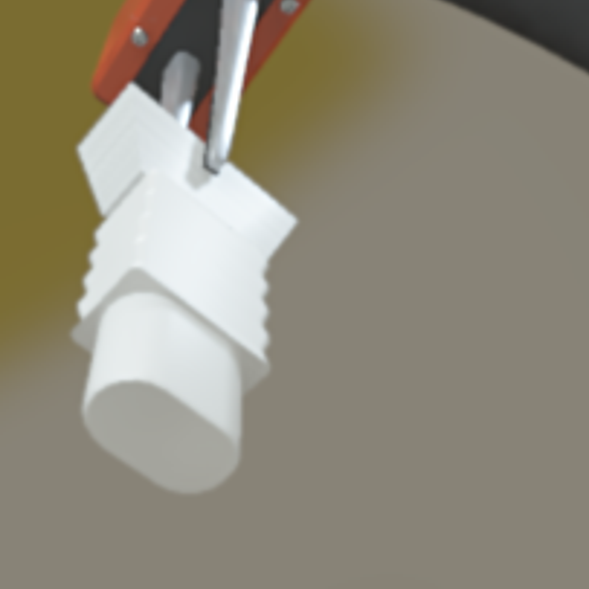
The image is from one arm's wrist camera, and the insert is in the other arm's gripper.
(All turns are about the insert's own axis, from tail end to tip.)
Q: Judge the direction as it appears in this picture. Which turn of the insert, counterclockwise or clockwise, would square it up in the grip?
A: Counterclockwise
